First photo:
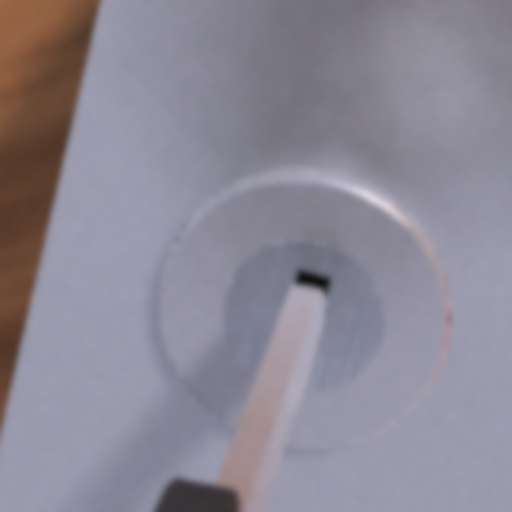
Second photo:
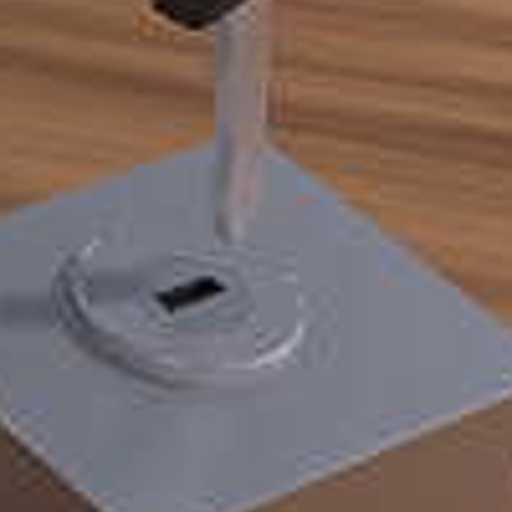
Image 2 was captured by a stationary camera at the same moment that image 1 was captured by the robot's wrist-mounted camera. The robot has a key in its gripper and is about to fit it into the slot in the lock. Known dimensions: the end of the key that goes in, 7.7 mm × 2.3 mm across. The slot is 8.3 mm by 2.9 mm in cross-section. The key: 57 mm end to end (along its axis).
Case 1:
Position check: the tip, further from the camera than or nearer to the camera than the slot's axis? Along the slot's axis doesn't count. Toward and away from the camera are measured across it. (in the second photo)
further
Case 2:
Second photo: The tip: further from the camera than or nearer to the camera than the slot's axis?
further
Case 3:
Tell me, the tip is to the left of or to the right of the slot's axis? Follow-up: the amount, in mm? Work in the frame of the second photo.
right, 2.7 mm
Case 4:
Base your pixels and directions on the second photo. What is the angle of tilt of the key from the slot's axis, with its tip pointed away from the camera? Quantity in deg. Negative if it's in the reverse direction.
6.5
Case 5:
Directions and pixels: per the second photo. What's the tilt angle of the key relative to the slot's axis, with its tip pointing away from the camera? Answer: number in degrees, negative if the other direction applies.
6.5
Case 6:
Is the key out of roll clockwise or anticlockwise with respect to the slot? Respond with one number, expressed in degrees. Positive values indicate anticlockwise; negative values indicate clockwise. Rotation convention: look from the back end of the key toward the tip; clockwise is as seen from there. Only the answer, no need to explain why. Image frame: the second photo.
9.4
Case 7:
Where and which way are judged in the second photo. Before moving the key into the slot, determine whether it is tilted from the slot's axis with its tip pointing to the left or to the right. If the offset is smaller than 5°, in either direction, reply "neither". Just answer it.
right
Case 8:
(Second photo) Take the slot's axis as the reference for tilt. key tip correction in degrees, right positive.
-9.3
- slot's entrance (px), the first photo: (302, 317)
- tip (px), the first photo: (310, 307)
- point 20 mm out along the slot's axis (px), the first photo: (274, 433)
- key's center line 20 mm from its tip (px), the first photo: (252, 471)
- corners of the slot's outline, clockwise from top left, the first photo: (298, 268), (332, 278), (306, 365), (273, 355)
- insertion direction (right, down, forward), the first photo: [0.13, -0.24, 0.96]
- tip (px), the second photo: (231, 234)
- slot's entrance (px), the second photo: (189, 293)
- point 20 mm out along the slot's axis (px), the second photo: (227, 137)
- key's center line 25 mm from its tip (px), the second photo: (236, 44)
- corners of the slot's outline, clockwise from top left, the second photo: (151, 297), (208, 275), (227, 290), (170, 312)
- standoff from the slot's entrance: 6.6 mm
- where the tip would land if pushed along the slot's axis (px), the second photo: (218, 284)
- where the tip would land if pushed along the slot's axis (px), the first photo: (317, 275)
